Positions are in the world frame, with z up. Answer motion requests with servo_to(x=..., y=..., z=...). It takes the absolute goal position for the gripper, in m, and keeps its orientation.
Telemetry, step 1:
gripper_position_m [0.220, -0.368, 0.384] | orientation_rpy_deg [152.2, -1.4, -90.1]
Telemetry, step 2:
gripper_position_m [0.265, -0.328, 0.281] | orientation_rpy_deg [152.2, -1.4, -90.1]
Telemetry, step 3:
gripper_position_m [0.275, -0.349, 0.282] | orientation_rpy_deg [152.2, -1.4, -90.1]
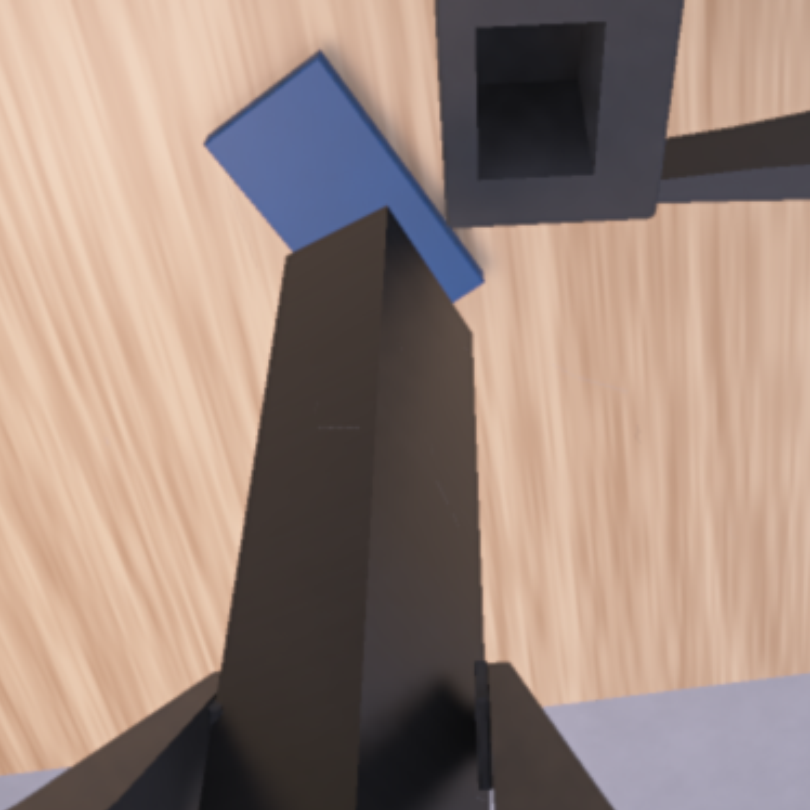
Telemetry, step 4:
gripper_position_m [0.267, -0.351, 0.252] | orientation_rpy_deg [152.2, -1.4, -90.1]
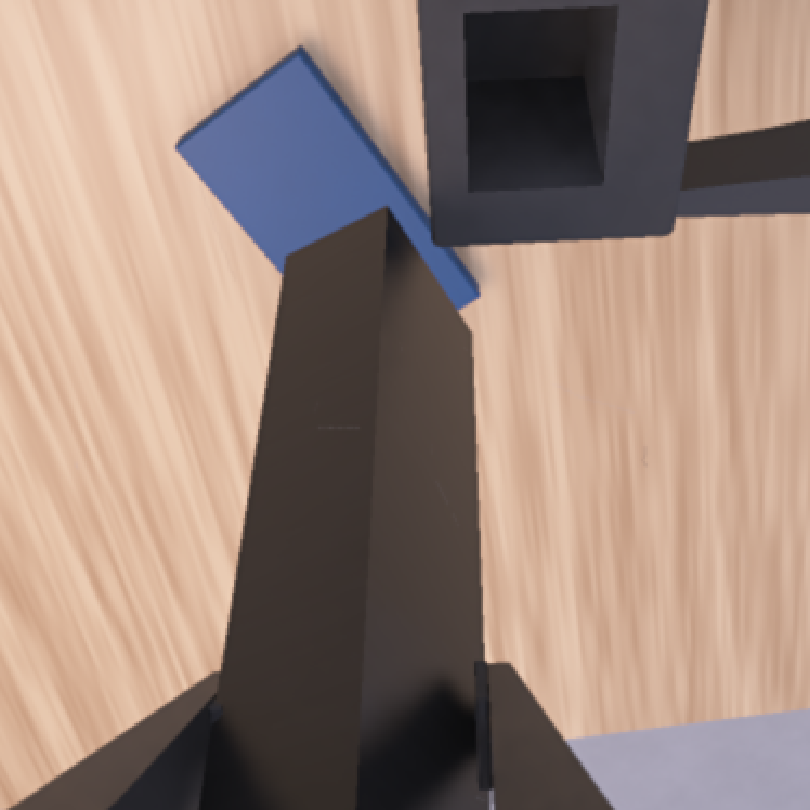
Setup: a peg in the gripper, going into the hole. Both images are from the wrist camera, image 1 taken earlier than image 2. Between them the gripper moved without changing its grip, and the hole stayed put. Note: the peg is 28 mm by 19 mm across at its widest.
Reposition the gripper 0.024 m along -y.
servo_to(x=0.267, y=-0.375, z=0.252)
